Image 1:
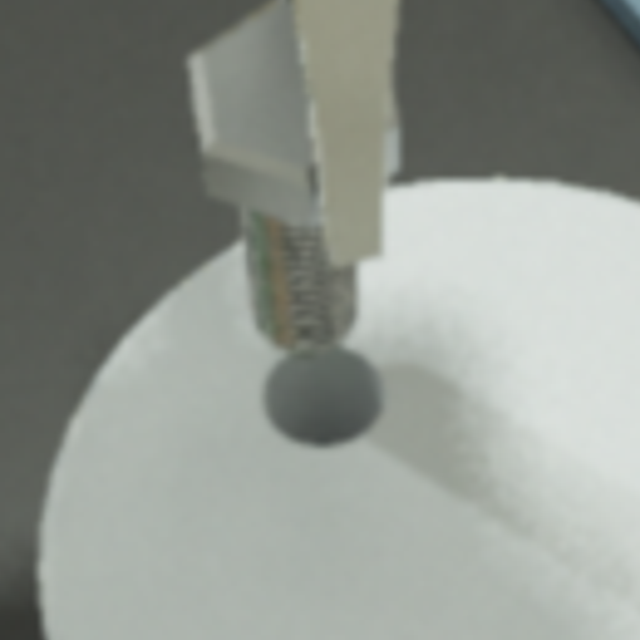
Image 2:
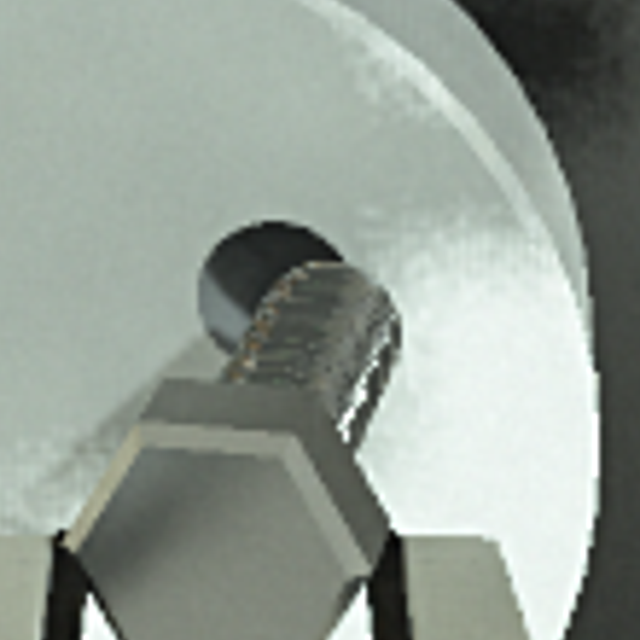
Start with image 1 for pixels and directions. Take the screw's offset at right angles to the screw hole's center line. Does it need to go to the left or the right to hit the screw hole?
right
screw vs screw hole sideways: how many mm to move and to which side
1.2 mm, right
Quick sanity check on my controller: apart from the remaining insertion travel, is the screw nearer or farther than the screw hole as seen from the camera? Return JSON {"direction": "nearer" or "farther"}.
{"direction": "farther"}
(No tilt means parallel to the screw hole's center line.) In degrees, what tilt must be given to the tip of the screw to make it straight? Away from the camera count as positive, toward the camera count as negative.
-6.8°
